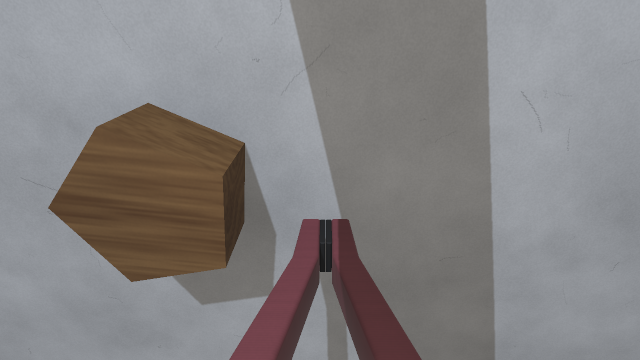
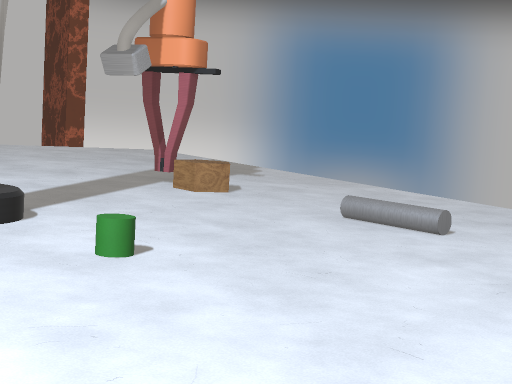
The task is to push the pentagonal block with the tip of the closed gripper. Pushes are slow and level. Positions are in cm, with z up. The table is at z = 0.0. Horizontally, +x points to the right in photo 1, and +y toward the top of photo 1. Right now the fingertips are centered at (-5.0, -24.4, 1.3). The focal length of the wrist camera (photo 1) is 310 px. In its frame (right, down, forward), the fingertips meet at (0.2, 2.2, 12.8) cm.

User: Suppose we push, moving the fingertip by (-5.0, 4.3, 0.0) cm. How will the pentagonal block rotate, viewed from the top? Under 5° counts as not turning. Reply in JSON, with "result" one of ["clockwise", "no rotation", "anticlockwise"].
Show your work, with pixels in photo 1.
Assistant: The push goes from (325, 233) to (184, 132).
In photo 1, it goes mostly left.
The center of mass is at (166, 195).
The push's line passes above the center of mass.
Pushing left, above the center of mass, turns it counterclockwise.
Answer: {"result": "anticlockwise"}

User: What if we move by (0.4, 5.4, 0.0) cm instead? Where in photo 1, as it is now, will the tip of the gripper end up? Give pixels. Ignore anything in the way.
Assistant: (339, 100)
